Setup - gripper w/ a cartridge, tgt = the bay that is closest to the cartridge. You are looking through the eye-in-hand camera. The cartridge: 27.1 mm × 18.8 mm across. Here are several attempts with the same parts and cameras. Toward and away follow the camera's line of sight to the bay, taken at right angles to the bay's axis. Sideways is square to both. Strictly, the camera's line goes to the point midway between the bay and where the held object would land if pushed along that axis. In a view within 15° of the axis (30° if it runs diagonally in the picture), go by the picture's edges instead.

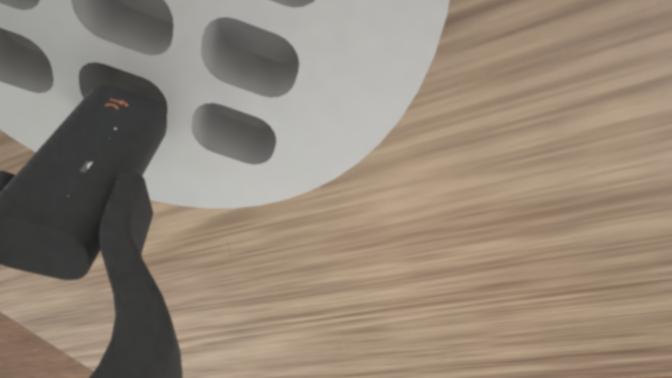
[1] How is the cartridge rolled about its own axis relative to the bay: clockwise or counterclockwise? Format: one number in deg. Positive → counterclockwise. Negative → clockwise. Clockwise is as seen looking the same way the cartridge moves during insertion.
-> 1.9
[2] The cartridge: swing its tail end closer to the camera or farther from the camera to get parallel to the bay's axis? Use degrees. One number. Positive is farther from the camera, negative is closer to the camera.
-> 8.0
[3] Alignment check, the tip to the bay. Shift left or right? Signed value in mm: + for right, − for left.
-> -4
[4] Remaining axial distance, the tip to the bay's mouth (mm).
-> 2 mm

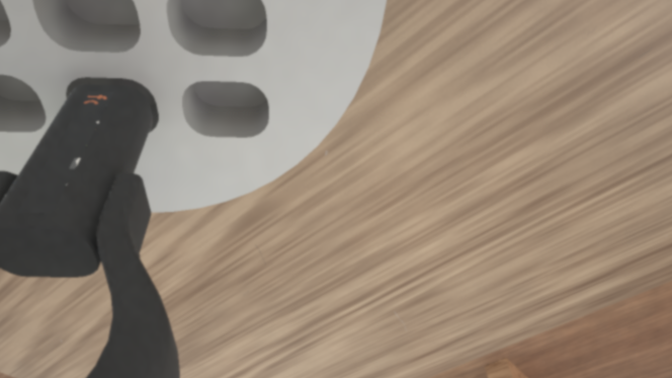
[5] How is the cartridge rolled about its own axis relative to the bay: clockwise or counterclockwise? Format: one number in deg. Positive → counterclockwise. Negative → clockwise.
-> 0.0
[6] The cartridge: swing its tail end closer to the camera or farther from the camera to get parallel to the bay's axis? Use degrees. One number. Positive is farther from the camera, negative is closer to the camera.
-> 0.0
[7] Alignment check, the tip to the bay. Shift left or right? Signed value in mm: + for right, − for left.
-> 0
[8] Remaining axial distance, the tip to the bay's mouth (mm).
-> 1 mm
